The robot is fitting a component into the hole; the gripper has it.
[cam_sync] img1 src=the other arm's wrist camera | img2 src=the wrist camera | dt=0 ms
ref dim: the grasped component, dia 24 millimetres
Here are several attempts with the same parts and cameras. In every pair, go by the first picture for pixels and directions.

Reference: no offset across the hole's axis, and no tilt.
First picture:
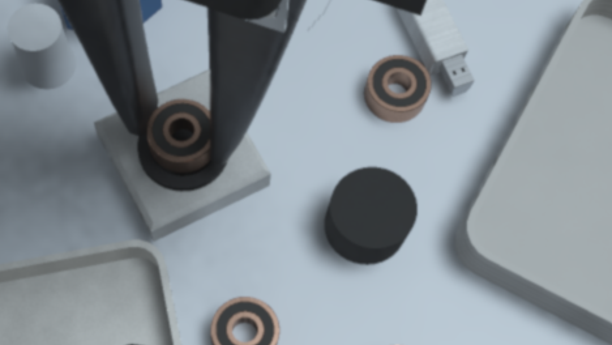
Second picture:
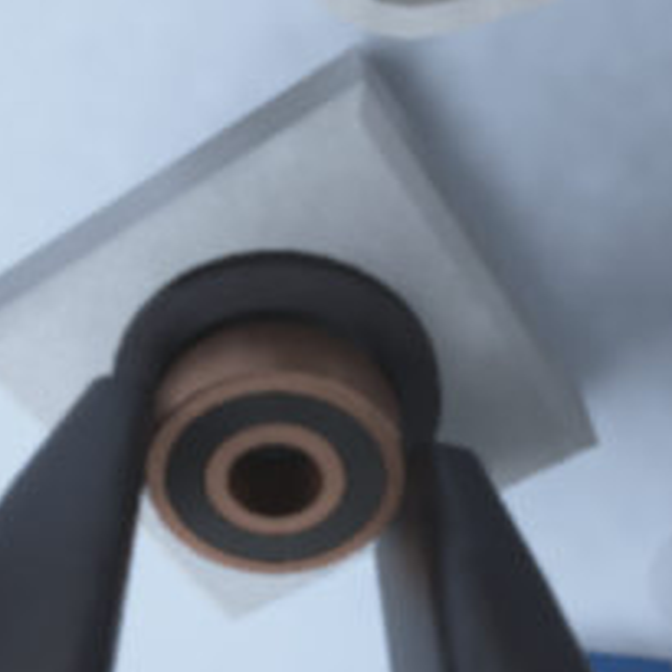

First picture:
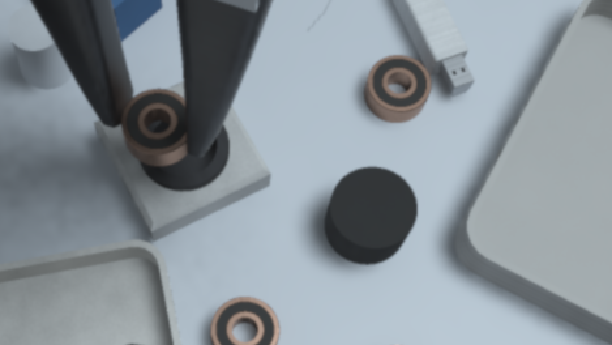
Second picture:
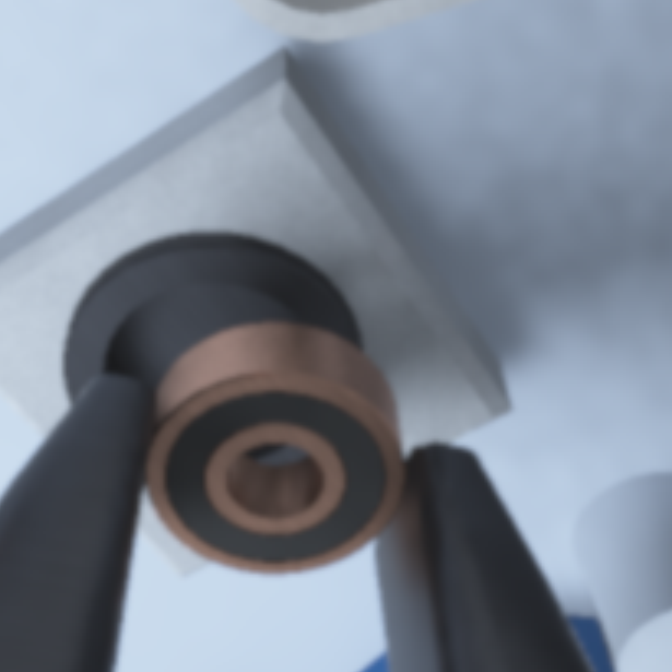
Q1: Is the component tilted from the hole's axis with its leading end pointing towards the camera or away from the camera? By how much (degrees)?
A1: 0°
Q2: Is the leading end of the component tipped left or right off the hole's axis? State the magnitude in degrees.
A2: 0°
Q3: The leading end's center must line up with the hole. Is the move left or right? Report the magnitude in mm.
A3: Right, 8 mm
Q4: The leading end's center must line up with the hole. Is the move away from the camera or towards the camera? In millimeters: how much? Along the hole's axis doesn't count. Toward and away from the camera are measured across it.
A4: Away, 3 mm
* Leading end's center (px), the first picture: [159, 133]
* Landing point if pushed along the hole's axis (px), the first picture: [162, 153]
